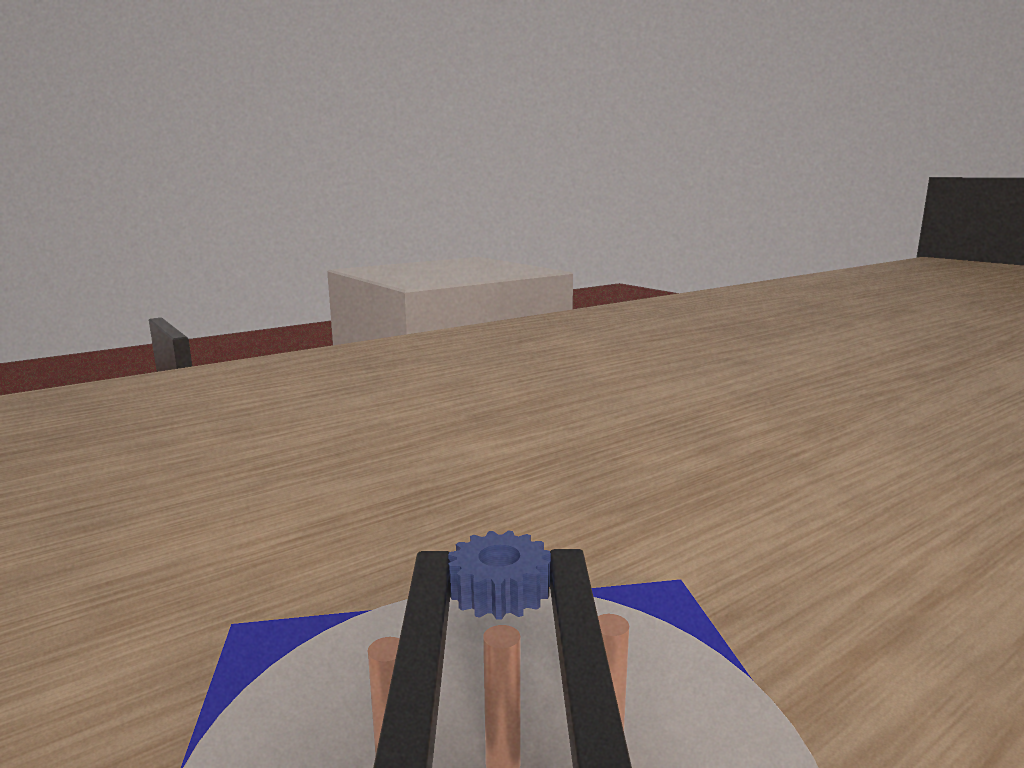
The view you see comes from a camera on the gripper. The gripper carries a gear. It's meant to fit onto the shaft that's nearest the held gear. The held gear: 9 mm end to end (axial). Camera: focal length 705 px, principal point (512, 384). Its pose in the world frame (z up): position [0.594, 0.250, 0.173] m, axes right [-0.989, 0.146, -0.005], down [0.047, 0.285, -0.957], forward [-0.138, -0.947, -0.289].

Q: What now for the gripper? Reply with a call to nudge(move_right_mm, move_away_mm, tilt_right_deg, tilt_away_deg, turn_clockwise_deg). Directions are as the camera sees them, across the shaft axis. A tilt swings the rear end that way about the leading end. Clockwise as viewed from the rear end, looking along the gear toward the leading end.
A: nudge(0.2, -0.2, 1, 0, 0)

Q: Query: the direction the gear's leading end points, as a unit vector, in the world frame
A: [-0.02, 0.00, -1.00]

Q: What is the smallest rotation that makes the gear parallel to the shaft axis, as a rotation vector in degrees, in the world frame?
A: [0, -1, 0]
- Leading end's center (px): (500, 588)
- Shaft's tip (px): (501, 636)
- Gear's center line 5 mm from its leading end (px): (499, 570)
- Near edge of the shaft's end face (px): (501, 648)
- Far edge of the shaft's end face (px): (501, 624)
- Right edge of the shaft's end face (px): (520, 636)
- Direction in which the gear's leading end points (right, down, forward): [0.02, 0.96, 0.29]
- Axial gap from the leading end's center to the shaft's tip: 13 mm
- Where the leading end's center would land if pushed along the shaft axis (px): (500, 635)
